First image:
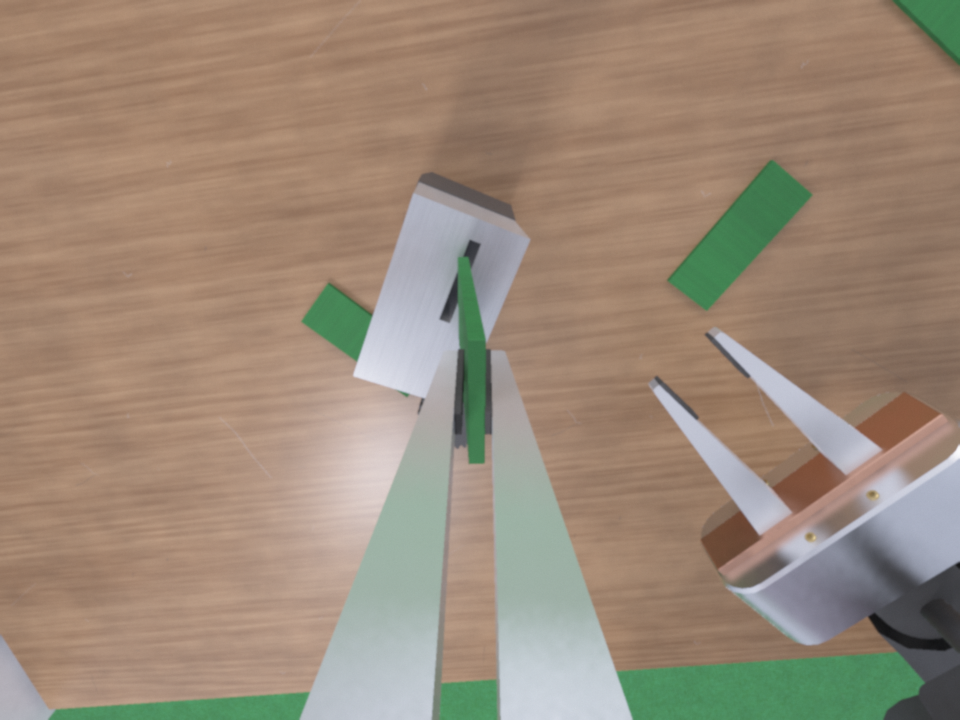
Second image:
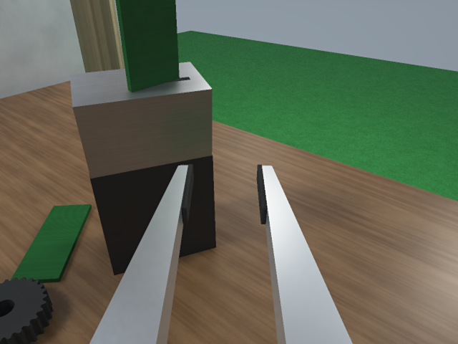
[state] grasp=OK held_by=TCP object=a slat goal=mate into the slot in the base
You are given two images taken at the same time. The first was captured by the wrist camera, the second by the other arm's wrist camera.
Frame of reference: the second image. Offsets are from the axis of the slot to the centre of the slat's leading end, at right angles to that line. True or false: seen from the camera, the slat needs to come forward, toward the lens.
False

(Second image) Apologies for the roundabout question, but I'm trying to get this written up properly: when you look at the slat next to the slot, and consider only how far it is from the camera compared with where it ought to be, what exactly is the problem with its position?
It's too close to the camera

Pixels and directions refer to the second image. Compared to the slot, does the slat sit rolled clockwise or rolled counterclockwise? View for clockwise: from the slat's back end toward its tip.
Counterclockwise

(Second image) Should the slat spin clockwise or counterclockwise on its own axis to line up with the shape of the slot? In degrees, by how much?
21° clockwise
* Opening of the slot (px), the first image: [459, 282]
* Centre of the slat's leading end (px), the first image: [463, 299]
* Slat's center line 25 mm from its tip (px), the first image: [465, 318]
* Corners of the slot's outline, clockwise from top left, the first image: [469, 239], [481, 243], [450, 323], [438, 319]
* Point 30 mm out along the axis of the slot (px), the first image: [462, 304]
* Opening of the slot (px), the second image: [162, 81]
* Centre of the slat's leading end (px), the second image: [154, 84]
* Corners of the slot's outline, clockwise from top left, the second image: [133, 83], [188, 76], [190, 79], [135, 86]
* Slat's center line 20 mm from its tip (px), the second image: [151, 52]
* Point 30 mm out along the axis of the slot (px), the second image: [158, 33]
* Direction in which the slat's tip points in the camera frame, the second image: [-0.04, 0.80, 0.60]
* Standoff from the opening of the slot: 0 mm
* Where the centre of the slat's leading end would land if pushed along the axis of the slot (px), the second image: [154, 84]
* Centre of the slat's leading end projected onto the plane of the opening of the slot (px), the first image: [463, 299]
